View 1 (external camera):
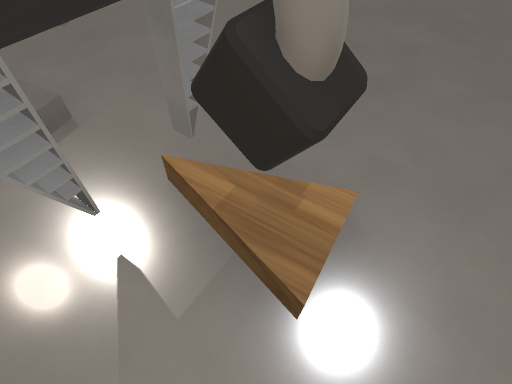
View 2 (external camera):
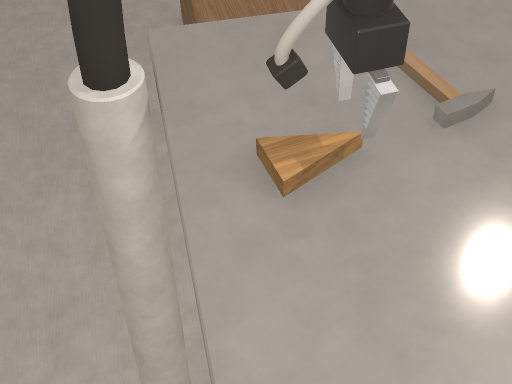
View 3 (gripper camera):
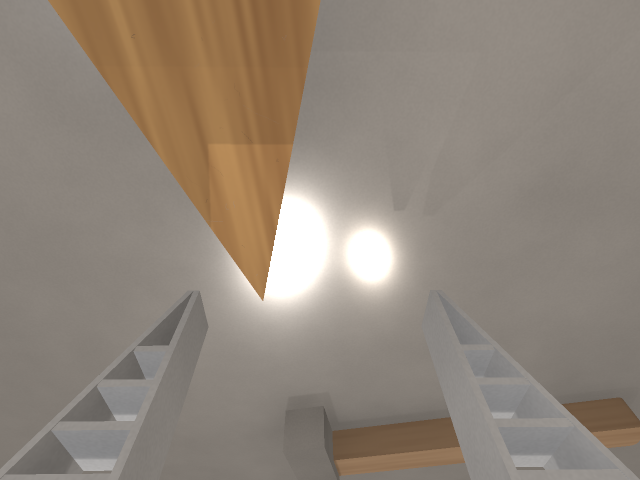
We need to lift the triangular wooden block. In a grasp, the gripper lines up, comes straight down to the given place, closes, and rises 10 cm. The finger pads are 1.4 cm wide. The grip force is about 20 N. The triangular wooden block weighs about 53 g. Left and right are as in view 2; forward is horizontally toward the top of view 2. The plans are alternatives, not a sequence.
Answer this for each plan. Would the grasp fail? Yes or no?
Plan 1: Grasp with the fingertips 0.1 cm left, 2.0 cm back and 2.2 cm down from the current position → No
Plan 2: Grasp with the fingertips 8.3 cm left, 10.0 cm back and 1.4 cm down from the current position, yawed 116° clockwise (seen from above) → Yes
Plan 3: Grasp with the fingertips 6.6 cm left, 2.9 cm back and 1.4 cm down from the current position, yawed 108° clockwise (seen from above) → Yes
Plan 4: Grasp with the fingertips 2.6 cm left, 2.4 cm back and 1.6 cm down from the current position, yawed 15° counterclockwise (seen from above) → No
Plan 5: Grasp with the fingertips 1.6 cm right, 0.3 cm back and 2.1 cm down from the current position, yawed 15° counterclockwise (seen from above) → Yes
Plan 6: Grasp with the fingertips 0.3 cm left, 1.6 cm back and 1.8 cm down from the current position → No
